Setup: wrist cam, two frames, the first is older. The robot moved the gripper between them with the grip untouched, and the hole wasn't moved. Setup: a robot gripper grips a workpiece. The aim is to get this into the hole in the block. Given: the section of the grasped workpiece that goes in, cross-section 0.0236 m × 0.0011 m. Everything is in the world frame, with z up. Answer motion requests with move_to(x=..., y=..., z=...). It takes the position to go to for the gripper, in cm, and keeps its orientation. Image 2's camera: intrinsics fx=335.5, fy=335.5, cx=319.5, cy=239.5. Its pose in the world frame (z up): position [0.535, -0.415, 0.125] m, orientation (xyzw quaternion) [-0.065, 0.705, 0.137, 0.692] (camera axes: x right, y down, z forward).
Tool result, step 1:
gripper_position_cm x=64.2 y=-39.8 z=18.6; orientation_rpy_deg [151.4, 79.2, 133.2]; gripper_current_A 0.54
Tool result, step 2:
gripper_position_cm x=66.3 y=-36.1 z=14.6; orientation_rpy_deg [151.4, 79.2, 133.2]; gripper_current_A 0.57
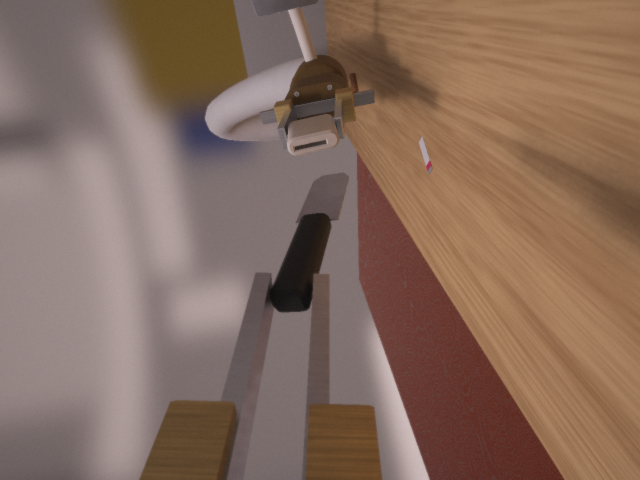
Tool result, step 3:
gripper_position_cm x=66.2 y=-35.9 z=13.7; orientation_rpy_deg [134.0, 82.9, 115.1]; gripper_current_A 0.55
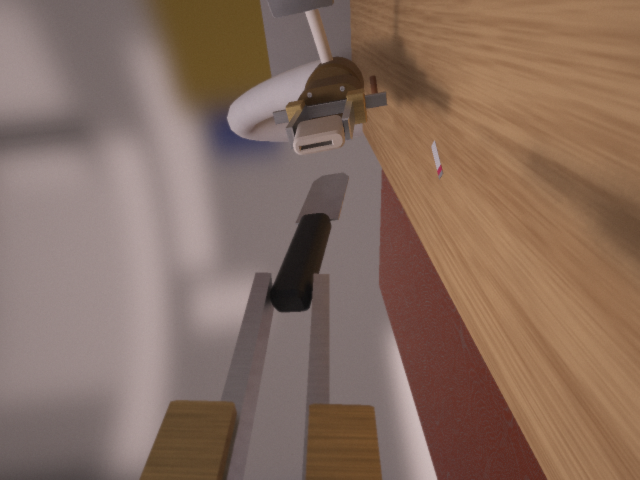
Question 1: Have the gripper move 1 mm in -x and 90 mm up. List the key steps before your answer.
Now at x=66.2 y=-35.9 z=13.7
Move by x=-0.1 y=0.0 z=9.0
x: 66.2 - 0.1 = 66.1
y: -35.9 + 0.0 = -35.9
z: 13.7 + 9.0 = 22.7
Final answer: move_to(x=66.1, y=-35.9, z=22.7)
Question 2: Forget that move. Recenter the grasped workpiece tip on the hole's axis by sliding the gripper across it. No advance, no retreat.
move_to(x=66.3, y=-36.1, z=15.0)
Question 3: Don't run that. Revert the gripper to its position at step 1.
move_to(x=64.2, y=-39.8, z=18.6)
